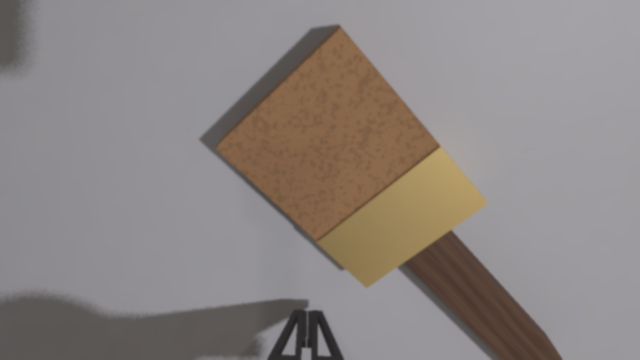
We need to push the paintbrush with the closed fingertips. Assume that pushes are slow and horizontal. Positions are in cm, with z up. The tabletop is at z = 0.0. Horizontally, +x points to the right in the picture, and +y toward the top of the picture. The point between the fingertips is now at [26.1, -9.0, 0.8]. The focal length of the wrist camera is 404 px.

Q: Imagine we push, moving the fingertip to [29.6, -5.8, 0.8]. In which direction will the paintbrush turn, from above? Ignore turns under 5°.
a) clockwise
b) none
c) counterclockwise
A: c

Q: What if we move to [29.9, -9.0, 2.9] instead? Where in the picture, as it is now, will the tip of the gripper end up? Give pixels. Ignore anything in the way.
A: [420, 358]
